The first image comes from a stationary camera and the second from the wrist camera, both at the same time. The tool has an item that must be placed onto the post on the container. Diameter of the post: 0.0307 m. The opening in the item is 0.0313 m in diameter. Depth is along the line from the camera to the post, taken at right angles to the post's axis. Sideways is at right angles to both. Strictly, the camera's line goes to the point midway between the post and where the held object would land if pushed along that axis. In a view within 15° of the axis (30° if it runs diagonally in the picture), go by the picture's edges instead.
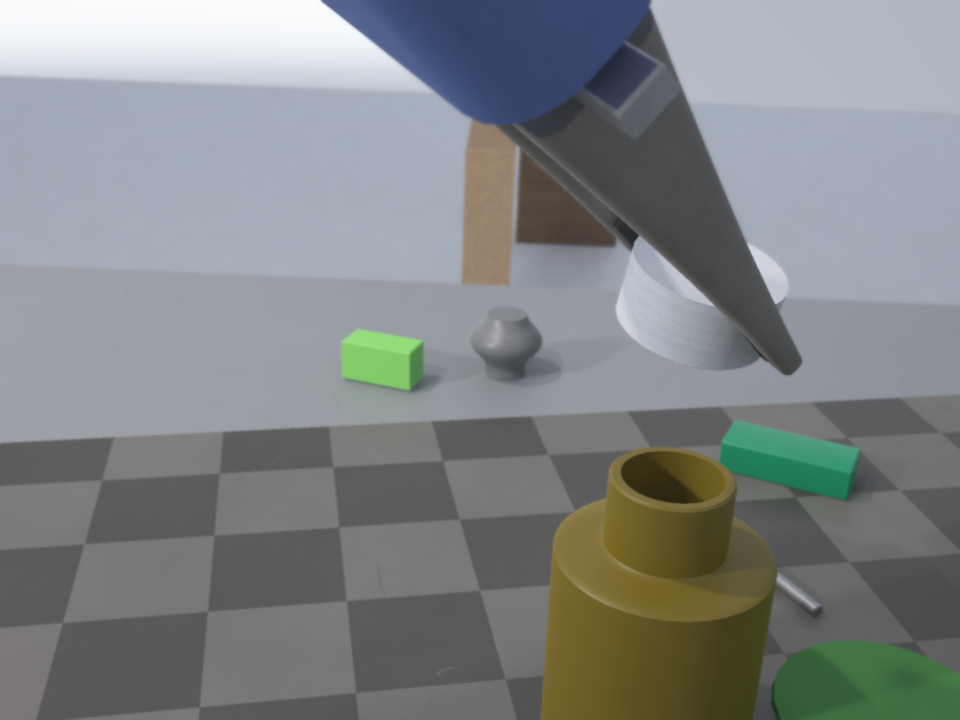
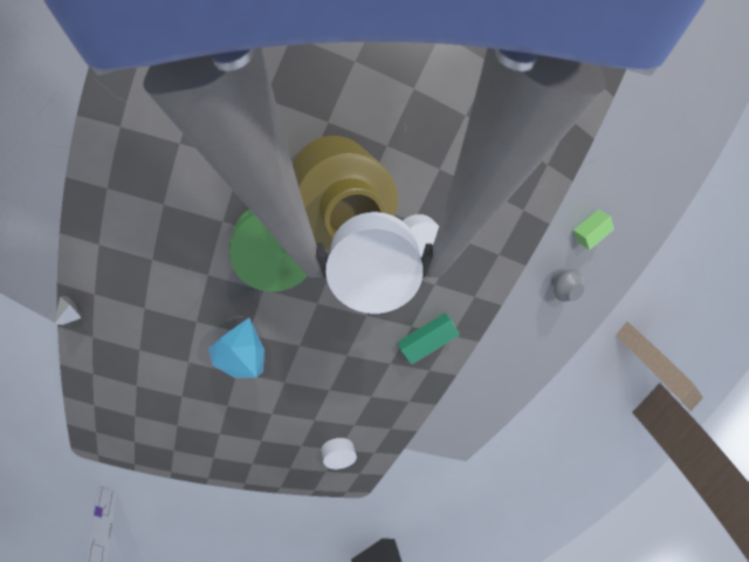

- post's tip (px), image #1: [672, 476]
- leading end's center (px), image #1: [690, 325]
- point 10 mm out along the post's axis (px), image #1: [677, 439]
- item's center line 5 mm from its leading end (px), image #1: [696, 306]
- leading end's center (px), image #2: [374, 253]
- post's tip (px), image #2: [356, 219]
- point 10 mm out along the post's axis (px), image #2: [360, 227]
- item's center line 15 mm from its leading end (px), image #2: [374, 272]
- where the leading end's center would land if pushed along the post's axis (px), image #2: [354, 217]
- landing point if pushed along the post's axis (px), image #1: [672, 478]
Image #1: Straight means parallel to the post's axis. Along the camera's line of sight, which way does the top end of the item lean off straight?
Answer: Toward the camera
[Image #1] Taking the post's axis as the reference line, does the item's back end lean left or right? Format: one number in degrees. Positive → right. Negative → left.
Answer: 10
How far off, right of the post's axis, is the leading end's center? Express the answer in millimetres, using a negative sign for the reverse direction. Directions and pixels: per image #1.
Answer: 0
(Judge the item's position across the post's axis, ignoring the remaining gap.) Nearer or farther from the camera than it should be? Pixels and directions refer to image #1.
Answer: nearer
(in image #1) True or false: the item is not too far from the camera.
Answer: True
